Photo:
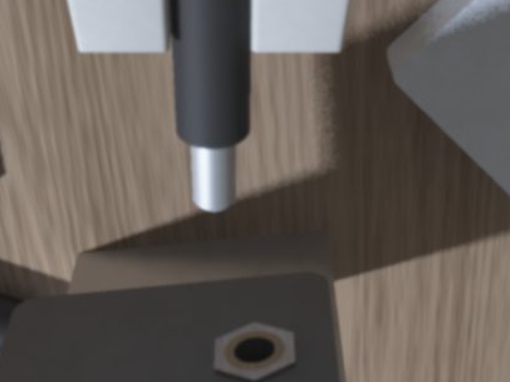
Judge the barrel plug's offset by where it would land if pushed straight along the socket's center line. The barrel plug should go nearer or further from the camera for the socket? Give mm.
Nearer, 1.9 mm.
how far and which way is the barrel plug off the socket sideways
2.4 mm left
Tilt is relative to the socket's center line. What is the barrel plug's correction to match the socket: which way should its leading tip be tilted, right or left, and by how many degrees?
Right, 6 degrees
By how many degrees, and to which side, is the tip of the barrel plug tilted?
6° to the left
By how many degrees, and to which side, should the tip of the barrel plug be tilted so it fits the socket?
6° to the right
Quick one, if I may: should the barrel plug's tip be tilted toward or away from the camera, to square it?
Toward
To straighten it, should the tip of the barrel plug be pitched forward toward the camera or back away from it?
The tip should be pitched forward toward the camera.
